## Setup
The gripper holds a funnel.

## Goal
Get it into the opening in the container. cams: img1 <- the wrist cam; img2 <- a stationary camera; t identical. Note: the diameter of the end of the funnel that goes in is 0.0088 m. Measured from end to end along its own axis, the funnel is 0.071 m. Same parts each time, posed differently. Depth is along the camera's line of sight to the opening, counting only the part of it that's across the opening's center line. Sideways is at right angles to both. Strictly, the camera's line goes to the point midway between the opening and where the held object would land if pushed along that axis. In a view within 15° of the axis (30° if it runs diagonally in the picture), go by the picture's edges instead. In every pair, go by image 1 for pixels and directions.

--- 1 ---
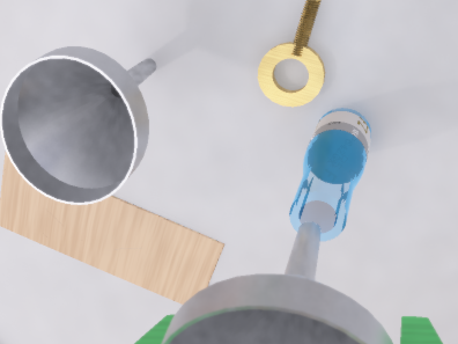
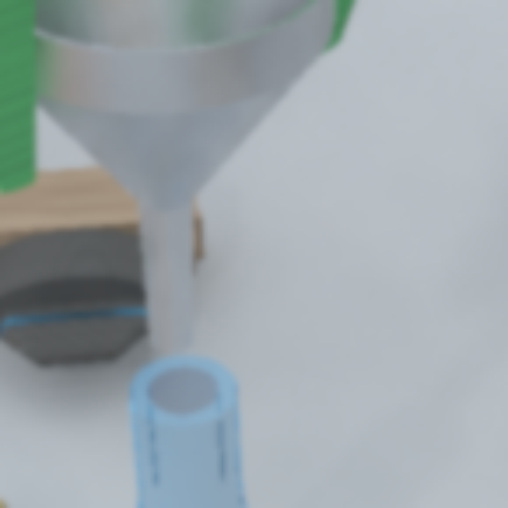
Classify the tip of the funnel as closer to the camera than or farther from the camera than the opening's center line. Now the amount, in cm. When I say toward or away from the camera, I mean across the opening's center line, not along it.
0.1 cm closer
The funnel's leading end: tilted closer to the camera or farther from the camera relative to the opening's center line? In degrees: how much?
2° farther

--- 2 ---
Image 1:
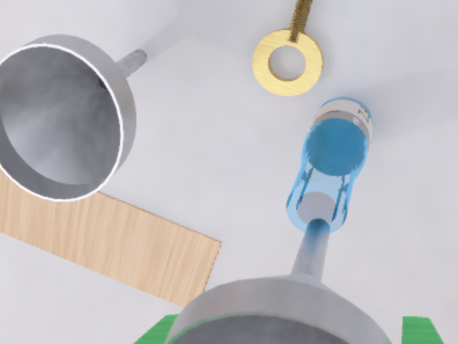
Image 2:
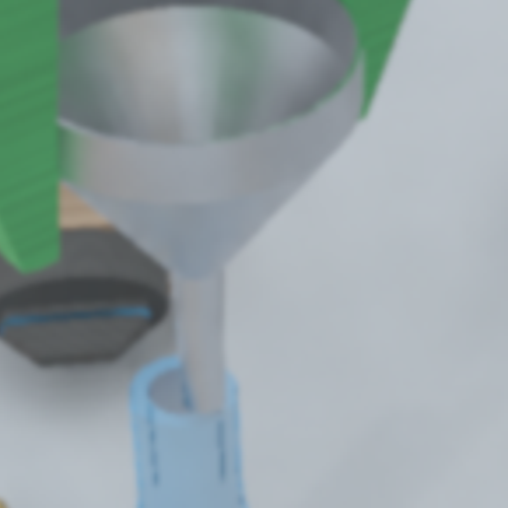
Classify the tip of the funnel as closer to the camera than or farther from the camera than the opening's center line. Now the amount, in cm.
0.5 cm farther
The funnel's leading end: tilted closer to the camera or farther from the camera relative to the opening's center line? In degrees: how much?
0°
